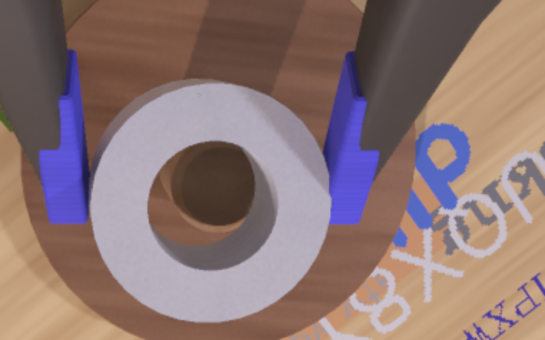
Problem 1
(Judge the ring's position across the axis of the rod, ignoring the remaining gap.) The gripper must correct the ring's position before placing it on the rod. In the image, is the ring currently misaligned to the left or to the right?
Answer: To the left
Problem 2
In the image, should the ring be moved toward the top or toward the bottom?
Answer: Bottom
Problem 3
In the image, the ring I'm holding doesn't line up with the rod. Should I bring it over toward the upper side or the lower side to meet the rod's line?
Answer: lower
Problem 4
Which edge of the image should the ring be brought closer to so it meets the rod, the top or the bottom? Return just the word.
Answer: bottom
